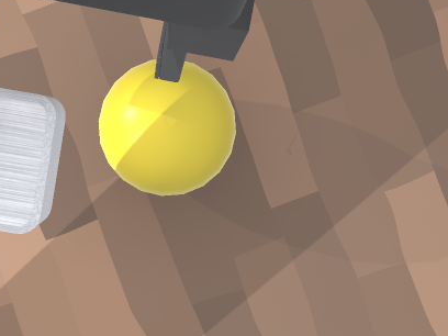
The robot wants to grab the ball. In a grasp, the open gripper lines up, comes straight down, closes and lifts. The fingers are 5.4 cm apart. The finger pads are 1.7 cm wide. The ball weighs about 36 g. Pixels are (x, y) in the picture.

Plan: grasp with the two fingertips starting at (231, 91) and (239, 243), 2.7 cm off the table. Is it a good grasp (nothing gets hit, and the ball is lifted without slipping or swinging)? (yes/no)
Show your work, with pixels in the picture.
Way in: a finger hits the ball at (210, 86).
Answer: no
